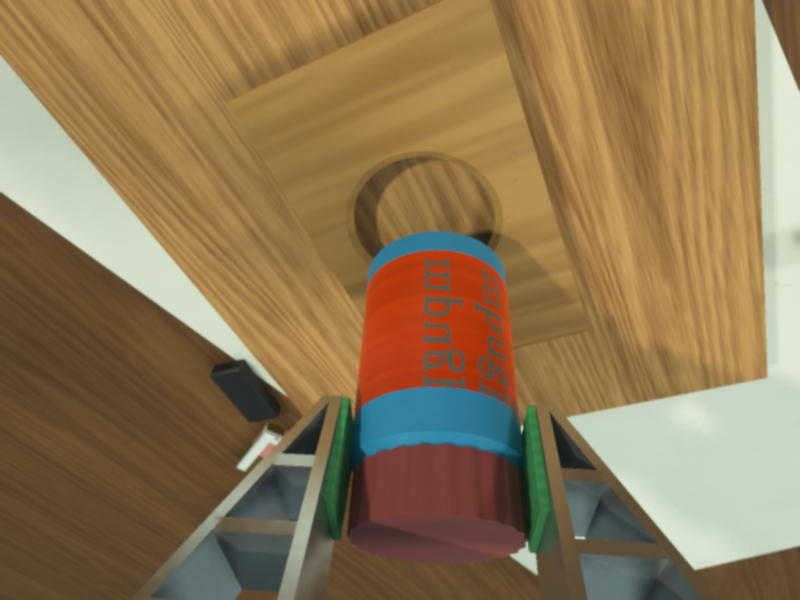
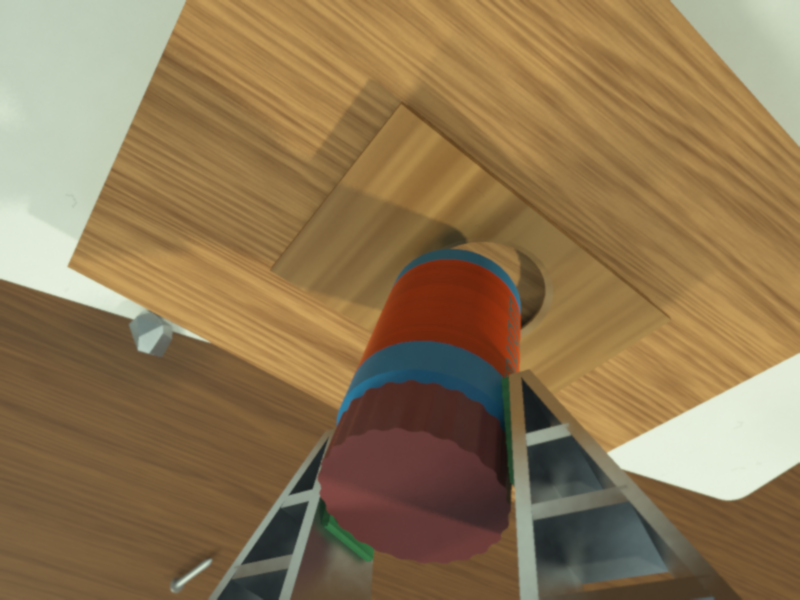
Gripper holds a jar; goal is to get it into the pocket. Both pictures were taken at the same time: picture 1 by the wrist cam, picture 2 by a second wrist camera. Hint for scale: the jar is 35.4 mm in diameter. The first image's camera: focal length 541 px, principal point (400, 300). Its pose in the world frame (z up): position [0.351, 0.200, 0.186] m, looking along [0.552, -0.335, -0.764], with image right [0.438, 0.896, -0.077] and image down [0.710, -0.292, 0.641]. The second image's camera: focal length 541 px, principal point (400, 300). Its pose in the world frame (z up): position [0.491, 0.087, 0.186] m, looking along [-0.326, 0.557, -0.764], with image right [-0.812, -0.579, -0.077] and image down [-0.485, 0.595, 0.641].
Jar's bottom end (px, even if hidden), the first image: (436, 274)
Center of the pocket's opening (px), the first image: (423, 224)
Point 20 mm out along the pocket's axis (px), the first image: (419, 269)
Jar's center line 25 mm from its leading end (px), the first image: (436, 354)
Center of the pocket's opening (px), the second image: (479, 297)
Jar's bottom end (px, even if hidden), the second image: (455, 304)
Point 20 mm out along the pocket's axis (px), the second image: (482, 345)
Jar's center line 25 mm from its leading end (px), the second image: (443, 357)
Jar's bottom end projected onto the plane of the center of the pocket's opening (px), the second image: (455, 281)
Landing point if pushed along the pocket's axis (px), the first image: (436, 252)
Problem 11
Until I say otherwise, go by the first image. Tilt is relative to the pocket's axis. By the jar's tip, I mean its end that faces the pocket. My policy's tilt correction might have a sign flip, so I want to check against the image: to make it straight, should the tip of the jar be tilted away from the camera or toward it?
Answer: The tip should be tilted away from the camera.
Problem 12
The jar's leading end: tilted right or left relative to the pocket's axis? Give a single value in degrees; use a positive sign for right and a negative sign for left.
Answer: -2
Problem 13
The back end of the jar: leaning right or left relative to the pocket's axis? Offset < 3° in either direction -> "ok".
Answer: ok
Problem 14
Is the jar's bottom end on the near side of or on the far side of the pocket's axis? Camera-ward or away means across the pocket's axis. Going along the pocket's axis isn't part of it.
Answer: Far side
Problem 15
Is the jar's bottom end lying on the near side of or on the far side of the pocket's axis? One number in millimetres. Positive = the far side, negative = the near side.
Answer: 9
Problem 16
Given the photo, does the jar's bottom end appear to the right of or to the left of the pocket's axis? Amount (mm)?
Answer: Right, 4 mm
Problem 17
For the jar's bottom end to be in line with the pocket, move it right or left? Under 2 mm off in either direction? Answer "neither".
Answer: Left
